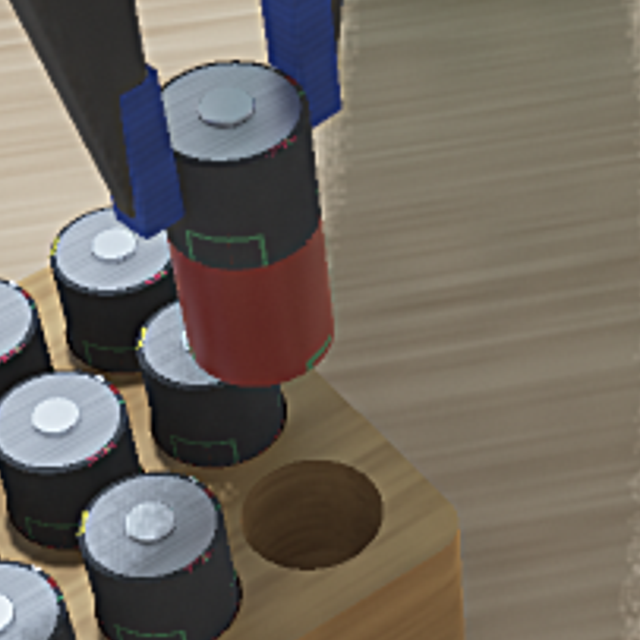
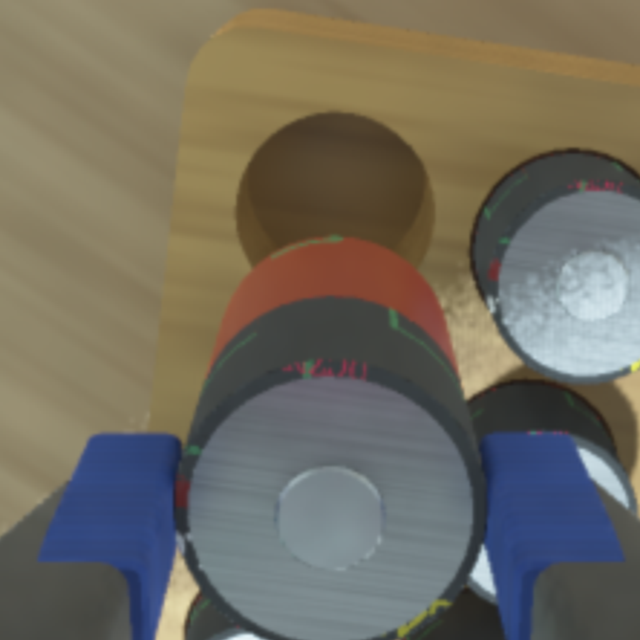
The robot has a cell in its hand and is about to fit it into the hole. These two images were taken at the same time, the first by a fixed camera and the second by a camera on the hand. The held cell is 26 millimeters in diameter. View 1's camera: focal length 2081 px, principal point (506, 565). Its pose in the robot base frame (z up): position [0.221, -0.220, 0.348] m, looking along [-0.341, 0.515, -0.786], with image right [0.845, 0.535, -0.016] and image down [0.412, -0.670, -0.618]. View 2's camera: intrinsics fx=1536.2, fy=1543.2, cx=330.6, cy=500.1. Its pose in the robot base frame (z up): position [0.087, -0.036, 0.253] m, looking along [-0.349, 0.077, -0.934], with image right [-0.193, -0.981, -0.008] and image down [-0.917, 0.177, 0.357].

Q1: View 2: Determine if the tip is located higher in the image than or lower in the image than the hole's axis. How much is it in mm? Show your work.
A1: Tip at (334, 351), hole at (335, 214)
Gap along the axis ≈ 43.9 mm
Pushed straight in, it lands at (336, 266)
Its miss has a component of 51.7 px down in the image
Scale that way ≈ 7.22 px/mm
Offset = 51.7 / 7.22 = 7.2 mm
Answer: Lower, 7.2 mm
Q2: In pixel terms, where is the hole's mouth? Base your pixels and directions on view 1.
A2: (312, 513)
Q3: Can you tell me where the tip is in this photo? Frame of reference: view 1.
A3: (261, 334)
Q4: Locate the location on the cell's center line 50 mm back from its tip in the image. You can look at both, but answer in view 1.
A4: (226, 111)
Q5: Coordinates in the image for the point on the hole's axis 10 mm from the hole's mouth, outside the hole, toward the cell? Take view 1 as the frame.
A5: (307, 479)
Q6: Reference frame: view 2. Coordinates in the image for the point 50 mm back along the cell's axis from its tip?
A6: (330, 514)
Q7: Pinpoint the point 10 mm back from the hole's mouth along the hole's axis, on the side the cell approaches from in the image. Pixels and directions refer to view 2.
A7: (334, 228)
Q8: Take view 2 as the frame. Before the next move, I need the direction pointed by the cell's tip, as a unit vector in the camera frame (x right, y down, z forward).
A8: [0.01, -0.36, 0.93]
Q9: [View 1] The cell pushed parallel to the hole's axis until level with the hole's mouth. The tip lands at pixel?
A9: (286, 494)
